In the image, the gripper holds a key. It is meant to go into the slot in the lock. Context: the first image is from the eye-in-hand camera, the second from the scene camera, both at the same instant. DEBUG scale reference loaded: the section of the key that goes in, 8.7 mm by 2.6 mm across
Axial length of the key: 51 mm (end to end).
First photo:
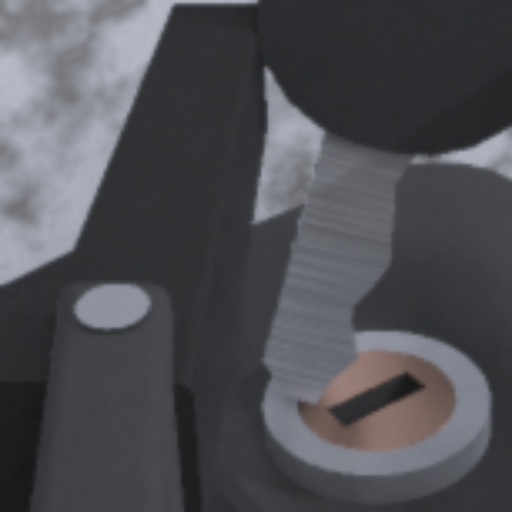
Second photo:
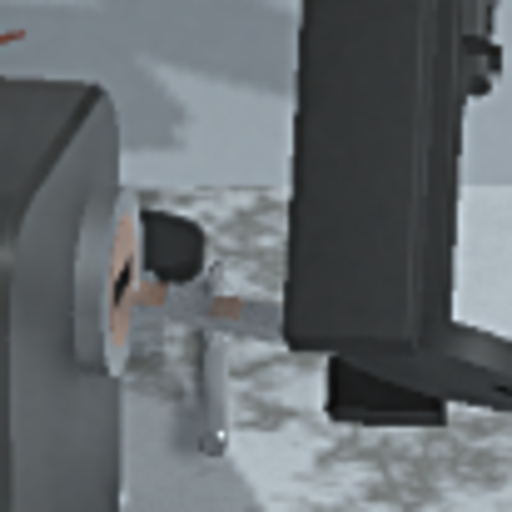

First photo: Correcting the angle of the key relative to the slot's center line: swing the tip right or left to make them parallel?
Right

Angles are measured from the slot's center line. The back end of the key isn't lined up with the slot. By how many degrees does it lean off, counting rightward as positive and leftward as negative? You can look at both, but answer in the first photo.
+17°

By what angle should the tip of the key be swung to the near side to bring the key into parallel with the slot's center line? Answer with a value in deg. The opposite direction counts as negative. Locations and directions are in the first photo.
-11

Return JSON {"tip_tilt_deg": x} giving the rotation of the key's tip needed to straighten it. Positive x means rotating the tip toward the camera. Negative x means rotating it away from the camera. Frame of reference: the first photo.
{"tip_tilt_deg": -11}

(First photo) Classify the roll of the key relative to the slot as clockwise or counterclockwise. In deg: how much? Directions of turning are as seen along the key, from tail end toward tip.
Clockwise, 37°

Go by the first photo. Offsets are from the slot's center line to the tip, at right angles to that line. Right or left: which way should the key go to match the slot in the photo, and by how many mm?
Right, 6.8 mm

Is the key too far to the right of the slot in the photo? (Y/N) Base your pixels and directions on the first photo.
N
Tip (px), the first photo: [302, 394]
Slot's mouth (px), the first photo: [376, 398]
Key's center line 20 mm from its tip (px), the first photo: [357, 197]
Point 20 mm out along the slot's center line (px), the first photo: [369, 215]
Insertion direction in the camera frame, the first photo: [0.03, 0.87, 0.48]
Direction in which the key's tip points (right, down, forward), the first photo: [-0.26, 0.92, 0.29]
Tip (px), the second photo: [139, 295]
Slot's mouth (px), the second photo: [122, 280]
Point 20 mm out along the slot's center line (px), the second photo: [301, 293]
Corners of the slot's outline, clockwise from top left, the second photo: [130, 252], [131, 278], [114, 310], [113, 283]
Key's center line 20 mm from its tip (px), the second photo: [295, 328]
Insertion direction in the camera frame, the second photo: [-0.99, -0.06, 0.09]
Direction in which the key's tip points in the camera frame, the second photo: [-0.90, -0.17, 0.41]
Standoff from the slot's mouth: 0.8 mm
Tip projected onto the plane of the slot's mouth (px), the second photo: [133, 295]
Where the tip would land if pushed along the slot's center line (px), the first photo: [302, 400]
